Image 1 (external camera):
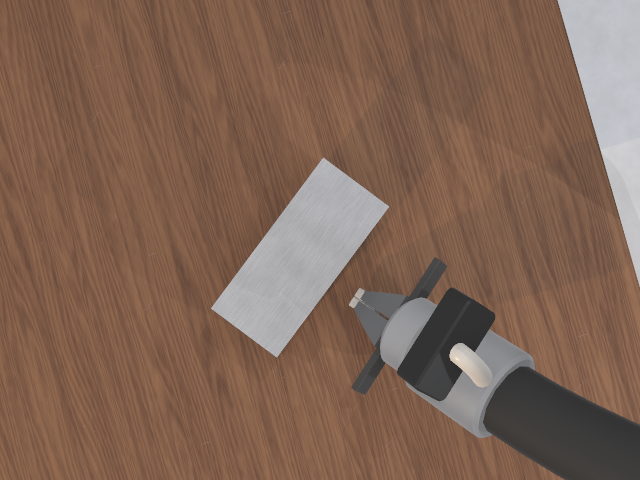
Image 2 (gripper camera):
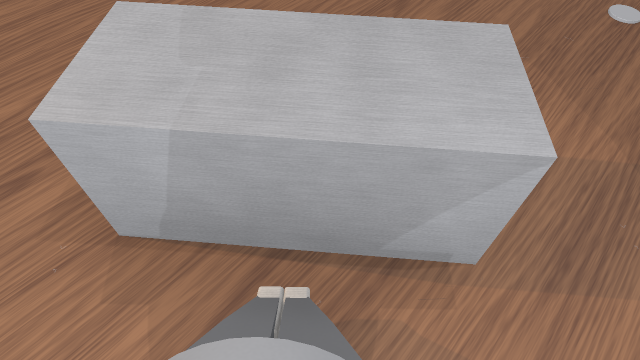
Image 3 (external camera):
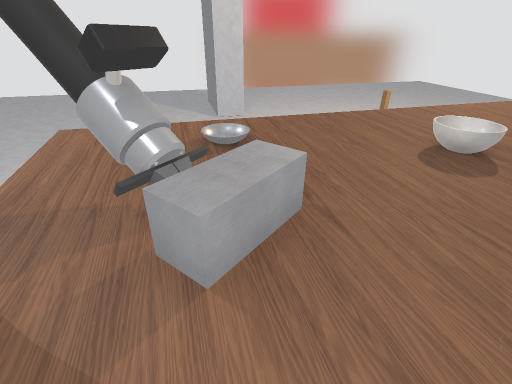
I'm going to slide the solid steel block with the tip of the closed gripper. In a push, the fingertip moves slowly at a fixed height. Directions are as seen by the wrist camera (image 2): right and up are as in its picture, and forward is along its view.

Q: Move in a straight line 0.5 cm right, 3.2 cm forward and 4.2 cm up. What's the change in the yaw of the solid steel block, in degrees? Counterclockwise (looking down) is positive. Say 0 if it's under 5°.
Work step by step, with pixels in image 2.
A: The push goes from (284, 301) to (304, 175).
In image 2, it goes mostly up.
The center of mass is at (301, 136). Projected to the push's height, it's at (302, 170).
The push's line passes through the center of mass.
Pushing up, through the center of mass, slides it with almost no turn.
Answer: 0

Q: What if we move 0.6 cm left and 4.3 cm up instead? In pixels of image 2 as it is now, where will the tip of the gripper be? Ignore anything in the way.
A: (266, 172)

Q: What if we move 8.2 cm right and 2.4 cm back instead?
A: (577, 328)

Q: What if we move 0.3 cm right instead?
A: (292, 301)
